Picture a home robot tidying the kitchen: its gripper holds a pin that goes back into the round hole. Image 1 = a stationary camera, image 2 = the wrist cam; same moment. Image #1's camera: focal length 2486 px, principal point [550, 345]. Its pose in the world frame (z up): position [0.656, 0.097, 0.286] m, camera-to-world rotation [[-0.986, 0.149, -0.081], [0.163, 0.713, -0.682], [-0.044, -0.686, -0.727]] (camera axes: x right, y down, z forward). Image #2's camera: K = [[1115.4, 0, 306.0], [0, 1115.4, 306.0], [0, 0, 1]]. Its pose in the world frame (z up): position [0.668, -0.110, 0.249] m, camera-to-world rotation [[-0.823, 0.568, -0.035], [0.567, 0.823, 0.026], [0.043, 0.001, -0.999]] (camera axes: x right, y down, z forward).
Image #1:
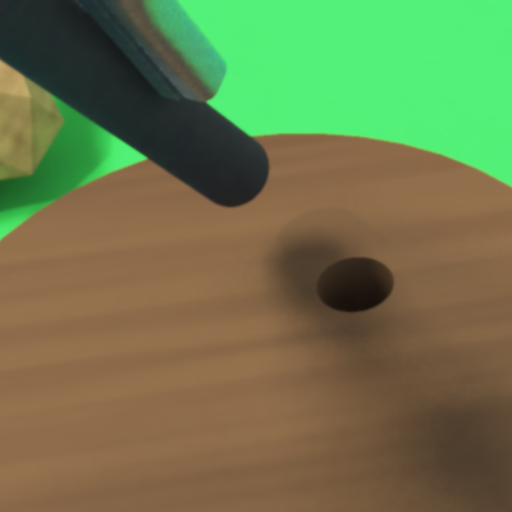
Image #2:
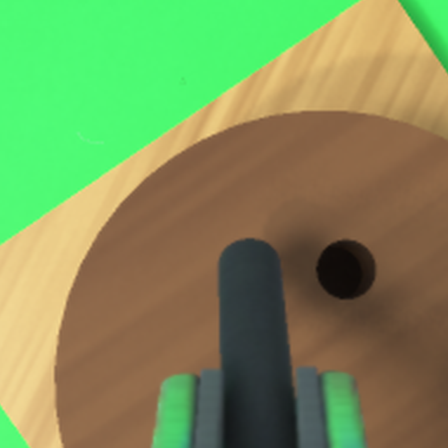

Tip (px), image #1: [233, 170]
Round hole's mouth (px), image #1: [355, 284]
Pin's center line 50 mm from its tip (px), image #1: [43, 34]
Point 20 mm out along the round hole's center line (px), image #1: [336, 155]
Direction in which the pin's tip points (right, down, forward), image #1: [0.23, 0.19, 0.95]
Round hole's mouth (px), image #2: [346, 269]
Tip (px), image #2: [249, 265]
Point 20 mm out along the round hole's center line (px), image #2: [358, 264]
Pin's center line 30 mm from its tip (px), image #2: [258, 402]
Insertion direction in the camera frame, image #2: [-0.04, 0.00, 1.00]
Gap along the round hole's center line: 12.6 mm
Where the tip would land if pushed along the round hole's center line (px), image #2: [250, 268]
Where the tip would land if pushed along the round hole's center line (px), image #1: [248, 249]
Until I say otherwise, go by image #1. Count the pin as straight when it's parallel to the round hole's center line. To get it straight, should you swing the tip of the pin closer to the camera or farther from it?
closer
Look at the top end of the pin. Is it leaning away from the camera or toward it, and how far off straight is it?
Toward the camera, 29.6 degrees
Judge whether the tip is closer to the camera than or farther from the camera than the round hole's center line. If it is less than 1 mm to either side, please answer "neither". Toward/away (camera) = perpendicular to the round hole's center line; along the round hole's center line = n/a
Farther
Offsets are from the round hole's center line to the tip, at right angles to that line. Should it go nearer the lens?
Yes
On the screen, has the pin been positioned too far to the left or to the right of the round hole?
It has been positioned too far to the left.
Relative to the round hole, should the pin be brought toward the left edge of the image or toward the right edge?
It should be brought toward the right edge.
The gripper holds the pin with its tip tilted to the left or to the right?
The tip is tilted to the right.
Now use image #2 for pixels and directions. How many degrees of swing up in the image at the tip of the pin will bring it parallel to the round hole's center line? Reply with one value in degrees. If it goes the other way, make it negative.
-33.6
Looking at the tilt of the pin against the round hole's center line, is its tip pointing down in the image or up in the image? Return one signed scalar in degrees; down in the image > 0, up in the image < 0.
-33.6
